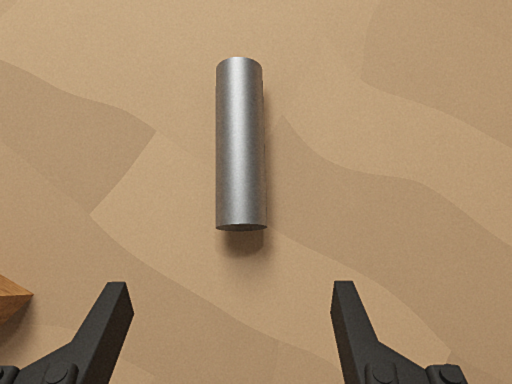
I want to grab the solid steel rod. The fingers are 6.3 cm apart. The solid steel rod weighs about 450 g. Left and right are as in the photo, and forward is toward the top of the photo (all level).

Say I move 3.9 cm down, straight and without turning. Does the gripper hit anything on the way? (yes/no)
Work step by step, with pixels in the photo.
Path of the gripper's tip: (230, 298) to (238, 294)
Height above the table: 9.0 cm to 5.2 cm
Nothing is in the way.
Answer: no
